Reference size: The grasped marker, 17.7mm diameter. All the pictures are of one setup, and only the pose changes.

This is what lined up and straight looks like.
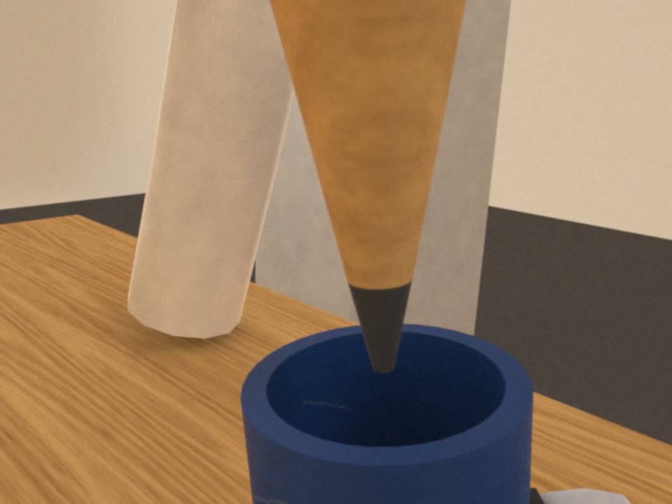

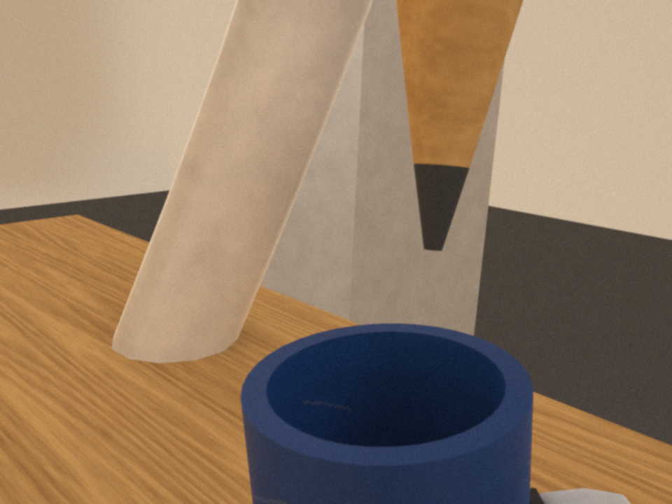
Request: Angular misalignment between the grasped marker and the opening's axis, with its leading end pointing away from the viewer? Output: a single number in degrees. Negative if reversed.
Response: -11
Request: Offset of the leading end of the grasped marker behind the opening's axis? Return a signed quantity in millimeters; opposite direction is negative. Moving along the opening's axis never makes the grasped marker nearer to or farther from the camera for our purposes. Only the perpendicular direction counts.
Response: +10.6
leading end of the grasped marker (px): [432, 249]

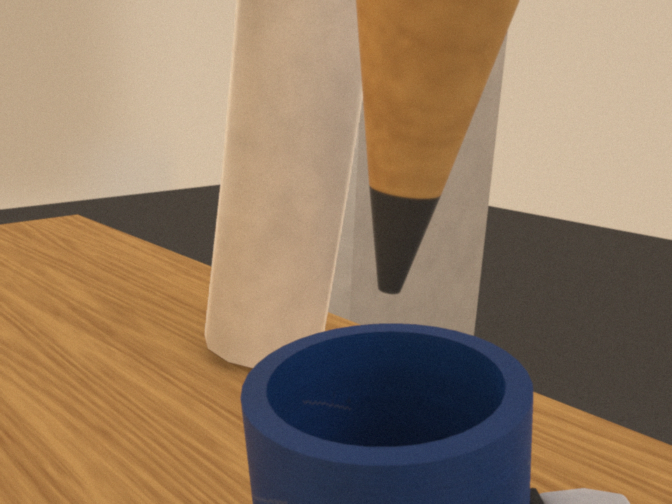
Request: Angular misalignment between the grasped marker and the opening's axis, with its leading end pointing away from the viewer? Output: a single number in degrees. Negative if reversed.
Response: +3
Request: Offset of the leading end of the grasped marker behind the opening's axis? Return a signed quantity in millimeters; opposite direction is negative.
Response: -2.3
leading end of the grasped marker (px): [389, 289]

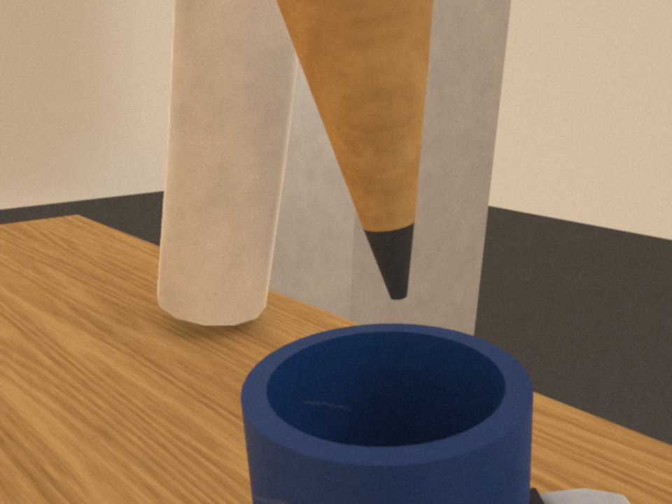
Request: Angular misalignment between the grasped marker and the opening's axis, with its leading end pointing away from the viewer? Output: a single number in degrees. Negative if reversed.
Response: +2
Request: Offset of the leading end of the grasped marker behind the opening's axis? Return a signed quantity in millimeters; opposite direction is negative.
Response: +13.6
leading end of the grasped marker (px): [398, 296]

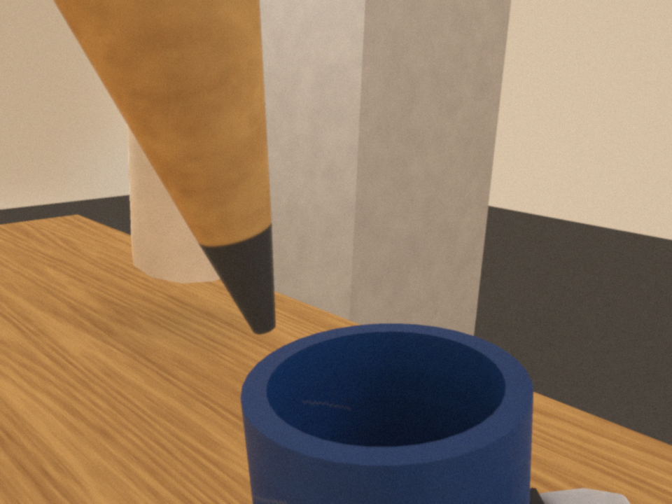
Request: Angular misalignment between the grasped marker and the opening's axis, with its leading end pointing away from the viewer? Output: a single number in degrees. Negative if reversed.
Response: +7
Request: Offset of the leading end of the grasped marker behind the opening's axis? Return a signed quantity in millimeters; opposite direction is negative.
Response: -4.6
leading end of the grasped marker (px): [264, 327]

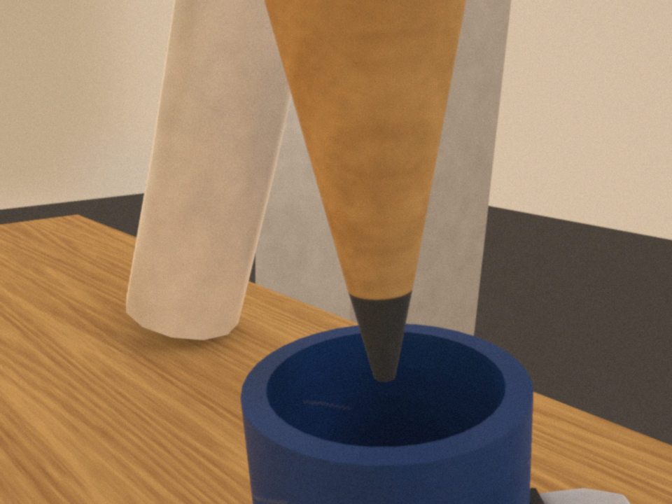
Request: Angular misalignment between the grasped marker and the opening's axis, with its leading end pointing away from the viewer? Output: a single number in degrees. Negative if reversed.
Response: 0
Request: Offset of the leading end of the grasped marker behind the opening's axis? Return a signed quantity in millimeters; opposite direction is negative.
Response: 0.0
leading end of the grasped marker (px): [384, 376]

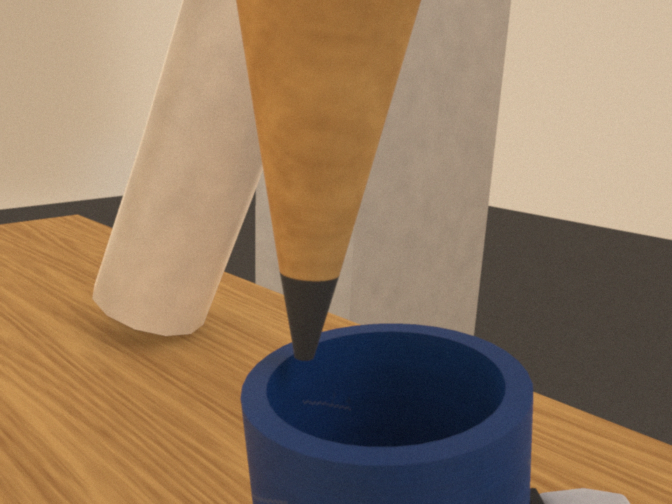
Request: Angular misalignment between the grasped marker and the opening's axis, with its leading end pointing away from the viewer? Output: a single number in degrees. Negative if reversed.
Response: -2
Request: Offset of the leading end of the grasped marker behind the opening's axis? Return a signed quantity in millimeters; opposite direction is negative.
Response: +3.9
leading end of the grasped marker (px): [304, 356]

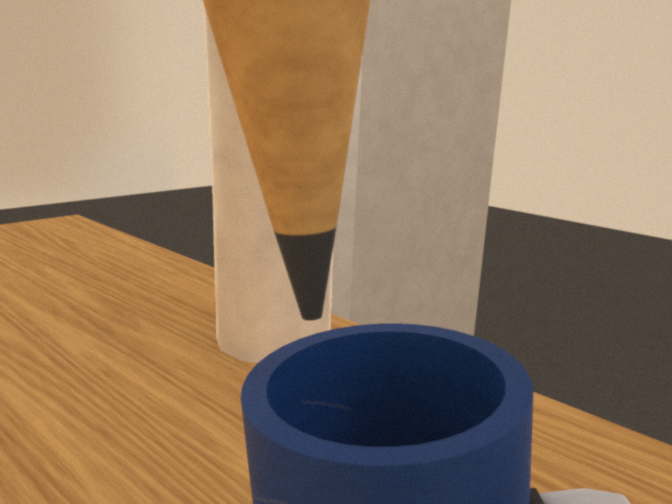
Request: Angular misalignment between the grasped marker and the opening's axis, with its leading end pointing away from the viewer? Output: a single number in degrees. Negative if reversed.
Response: 0
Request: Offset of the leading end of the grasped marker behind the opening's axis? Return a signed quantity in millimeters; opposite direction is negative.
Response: +2.6
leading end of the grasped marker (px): [311, 316]
